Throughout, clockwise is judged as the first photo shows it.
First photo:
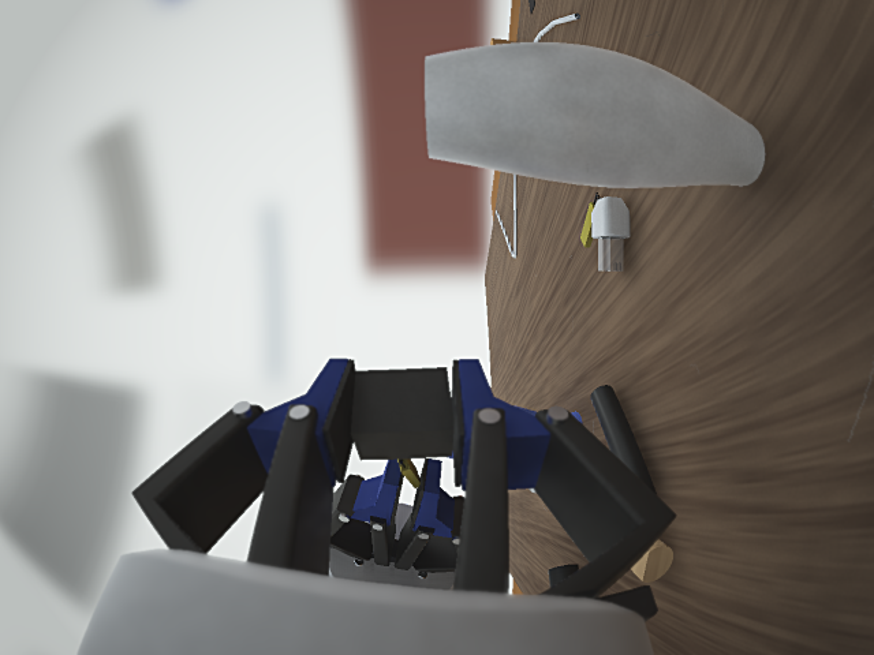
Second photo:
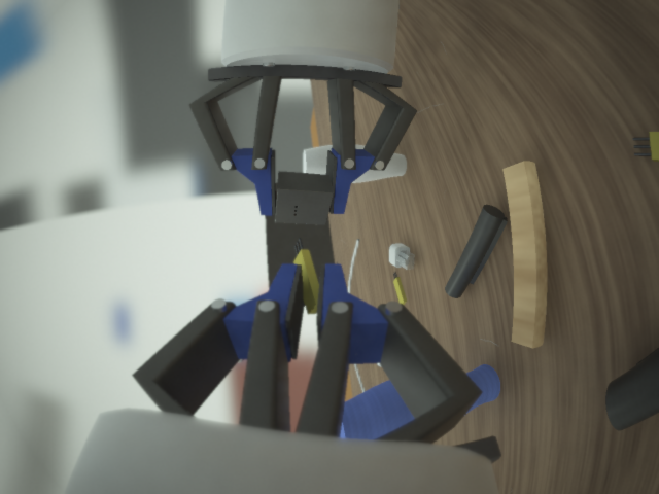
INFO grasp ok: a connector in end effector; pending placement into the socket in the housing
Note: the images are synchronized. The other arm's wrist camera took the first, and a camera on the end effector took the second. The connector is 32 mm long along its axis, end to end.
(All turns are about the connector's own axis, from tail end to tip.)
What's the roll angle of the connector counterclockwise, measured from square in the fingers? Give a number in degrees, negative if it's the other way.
27.6
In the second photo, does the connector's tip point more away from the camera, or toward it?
away
